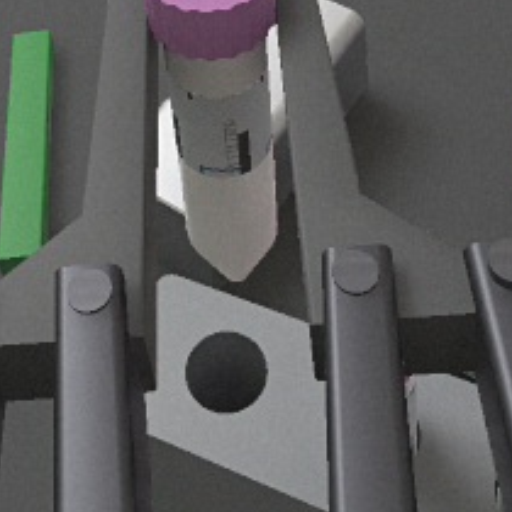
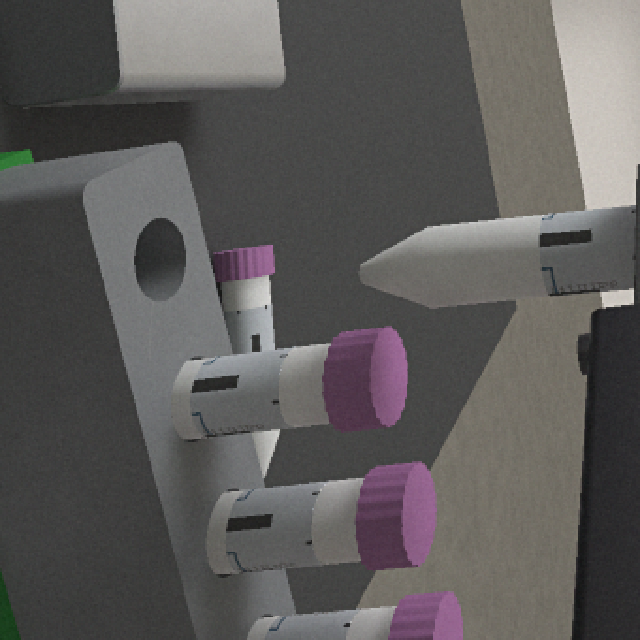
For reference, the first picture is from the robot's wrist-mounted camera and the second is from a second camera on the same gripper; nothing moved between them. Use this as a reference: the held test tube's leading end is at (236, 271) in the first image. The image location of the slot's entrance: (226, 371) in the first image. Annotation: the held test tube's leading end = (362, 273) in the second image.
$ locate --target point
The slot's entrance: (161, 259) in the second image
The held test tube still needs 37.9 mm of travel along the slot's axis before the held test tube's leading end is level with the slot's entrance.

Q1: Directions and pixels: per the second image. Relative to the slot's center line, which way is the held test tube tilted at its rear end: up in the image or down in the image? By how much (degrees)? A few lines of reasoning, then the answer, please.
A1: Tip at (362, 273)
30 mm back along its center line: (530, 256)
If it were straight, that would be at (528, 251)
The difference has a component of 5.2 px down in the image
At about 5.98 px/mm, that's 5.2 / 5.98 = 0.9 mm
Its rear end leans asin(0.9 / 30) = 2° that way, so its tip points up in the image
Answer: 2° down
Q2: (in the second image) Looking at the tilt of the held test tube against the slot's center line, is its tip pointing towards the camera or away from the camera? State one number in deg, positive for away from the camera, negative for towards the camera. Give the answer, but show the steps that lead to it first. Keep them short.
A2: Tip at (362, 273)
30 mm back along its center line: (530, 256)
If it were straight, that would be at (528, 251)
The difference has a component of 1.1 px away from the camera
At about 1.48 px/mm, that's 1.1 / 1.48 = 0.7 mm
Its rear end leans asin(0.7 / 30) = 1° that way, so its tip points towards the camera
Answer: -1
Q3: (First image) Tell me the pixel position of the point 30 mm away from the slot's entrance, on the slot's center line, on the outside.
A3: (208, 274)
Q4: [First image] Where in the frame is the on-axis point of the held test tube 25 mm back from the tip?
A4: (227, 172)
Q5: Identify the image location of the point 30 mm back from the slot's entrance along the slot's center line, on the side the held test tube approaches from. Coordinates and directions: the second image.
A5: (317, 238)
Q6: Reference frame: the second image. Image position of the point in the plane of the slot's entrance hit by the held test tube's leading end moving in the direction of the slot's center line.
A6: (162, 299)
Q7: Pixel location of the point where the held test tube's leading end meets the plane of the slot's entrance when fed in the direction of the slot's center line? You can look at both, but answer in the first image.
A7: (256, 397)
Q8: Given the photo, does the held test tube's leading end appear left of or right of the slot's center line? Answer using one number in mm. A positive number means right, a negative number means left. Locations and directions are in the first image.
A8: 4.5
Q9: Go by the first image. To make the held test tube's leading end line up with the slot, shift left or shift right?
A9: Left
